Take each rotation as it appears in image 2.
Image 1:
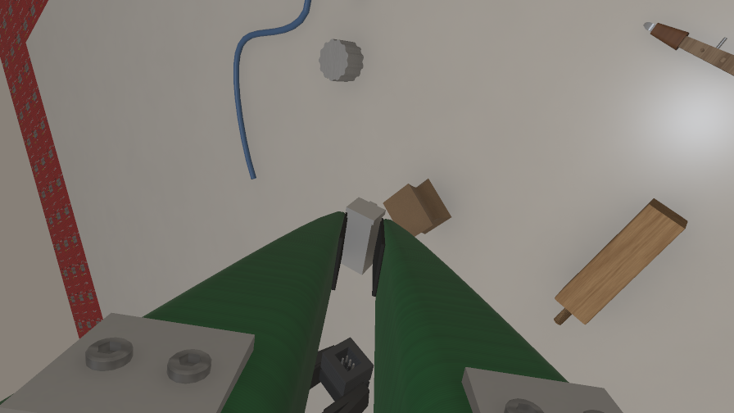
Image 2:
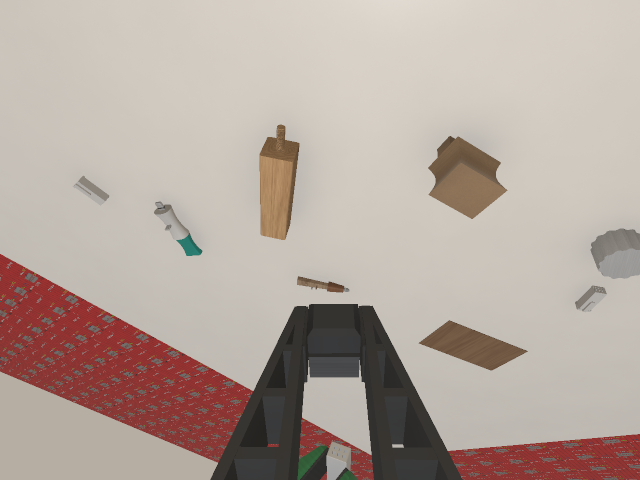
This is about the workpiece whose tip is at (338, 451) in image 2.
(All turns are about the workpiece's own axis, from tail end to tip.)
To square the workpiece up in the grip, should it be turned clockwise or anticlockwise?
clockwise
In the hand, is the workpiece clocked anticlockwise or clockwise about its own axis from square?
anticlockwise
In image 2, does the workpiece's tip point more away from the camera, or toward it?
toward
